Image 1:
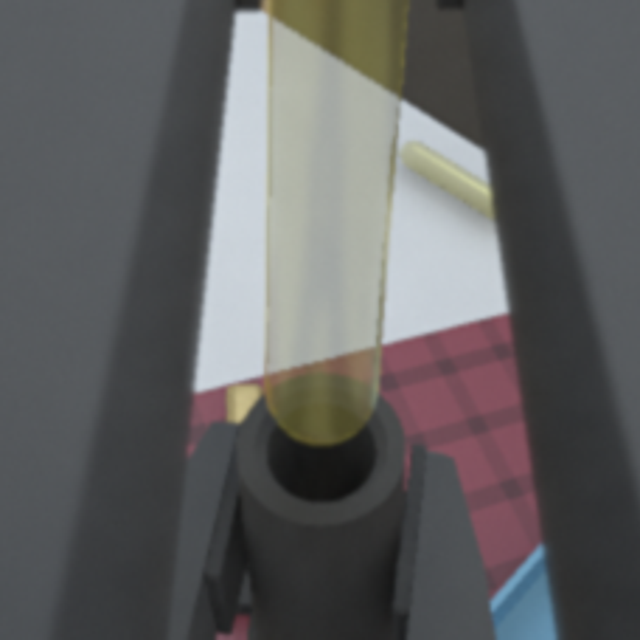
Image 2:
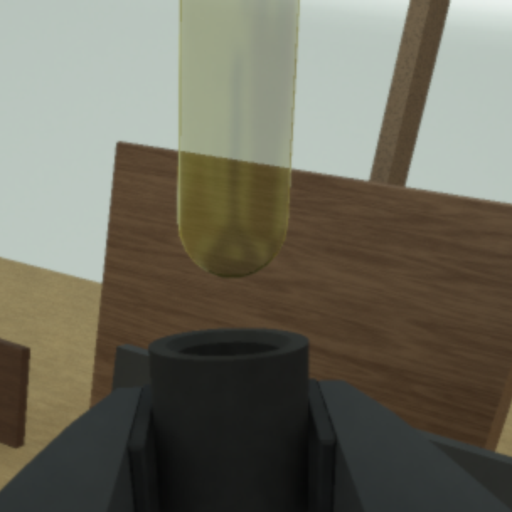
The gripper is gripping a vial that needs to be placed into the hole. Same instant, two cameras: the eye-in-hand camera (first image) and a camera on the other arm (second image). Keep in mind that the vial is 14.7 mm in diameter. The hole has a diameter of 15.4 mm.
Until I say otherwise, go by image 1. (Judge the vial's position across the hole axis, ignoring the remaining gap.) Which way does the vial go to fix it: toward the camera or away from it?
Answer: Away from the camera, 3.3 mm.
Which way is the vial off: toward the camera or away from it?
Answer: Toward the camera, 3.3 mm.
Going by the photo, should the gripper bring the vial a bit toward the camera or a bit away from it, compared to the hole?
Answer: A bit away from the camera, 3.3 mm.
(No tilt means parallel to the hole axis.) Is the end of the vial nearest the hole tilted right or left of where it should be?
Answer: left
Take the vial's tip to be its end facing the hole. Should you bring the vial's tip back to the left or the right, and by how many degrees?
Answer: The right, 4°
